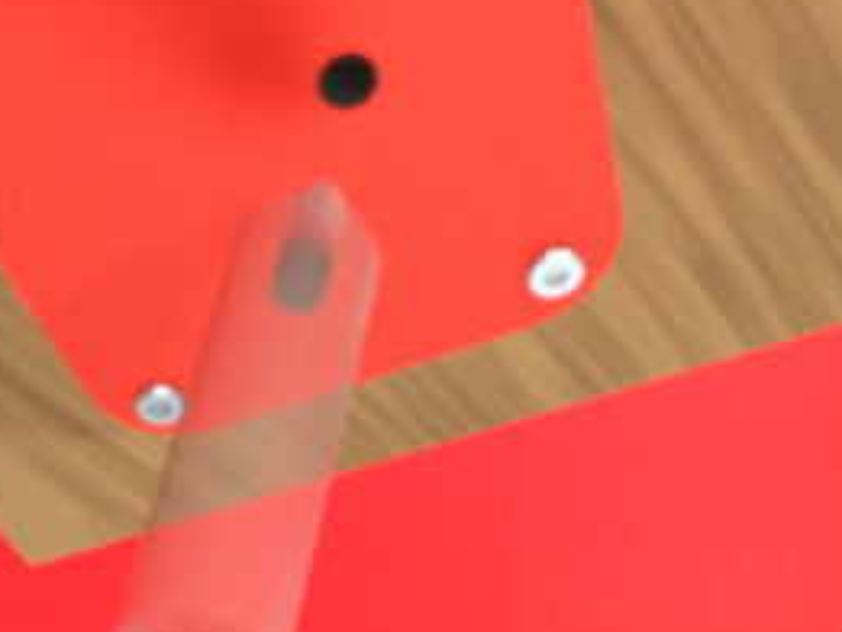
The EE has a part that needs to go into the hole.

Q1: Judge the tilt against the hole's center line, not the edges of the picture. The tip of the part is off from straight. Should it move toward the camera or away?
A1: toward
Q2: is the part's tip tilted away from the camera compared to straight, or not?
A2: yes
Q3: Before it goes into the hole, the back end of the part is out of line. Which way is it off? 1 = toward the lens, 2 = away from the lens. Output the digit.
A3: 1
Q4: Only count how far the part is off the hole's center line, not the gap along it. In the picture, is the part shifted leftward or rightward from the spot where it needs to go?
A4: It's shifted leftward.
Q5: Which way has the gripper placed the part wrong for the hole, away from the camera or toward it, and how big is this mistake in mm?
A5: Away from the camera, 3 mm.
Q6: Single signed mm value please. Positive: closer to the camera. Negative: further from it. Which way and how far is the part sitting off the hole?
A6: -3
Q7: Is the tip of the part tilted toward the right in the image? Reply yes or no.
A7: yes
